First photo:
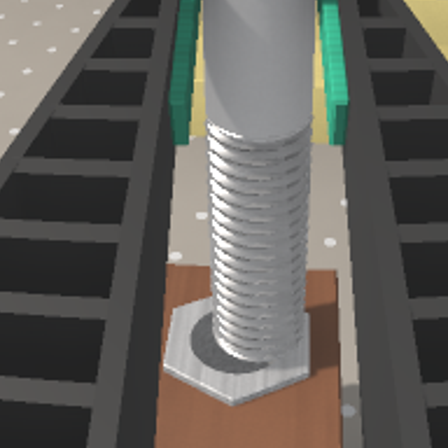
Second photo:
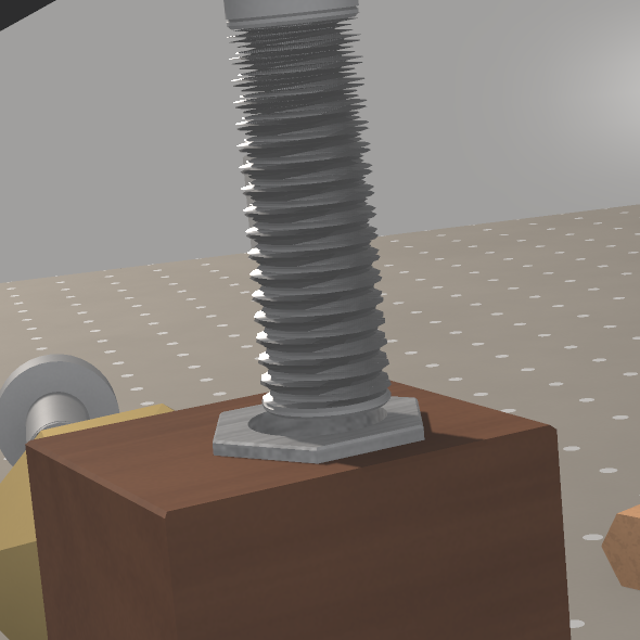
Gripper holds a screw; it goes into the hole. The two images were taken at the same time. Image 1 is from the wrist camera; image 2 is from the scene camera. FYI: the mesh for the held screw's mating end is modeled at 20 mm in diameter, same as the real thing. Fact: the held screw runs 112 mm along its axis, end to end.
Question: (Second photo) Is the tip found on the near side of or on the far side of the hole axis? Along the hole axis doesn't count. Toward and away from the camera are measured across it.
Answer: Near side

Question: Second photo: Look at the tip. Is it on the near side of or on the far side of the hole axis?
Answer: Near side
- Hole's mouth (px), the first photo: x=238, y=338
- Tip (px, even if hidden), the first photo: x=258, y=331
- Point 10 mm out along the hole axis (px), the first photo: x=237, y=307
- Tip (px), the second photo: x=327, y=404
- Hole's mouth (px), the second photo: x=317, y=418
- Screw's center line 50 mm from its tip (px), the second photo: x=297, y=71
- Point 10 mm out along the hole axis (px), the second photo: x=311, y=354
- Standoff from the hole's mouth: 3.1 mm
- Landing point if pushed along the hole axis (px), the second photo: x=328, y=423
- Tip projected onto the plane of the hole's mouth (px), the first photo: x=258, y=341
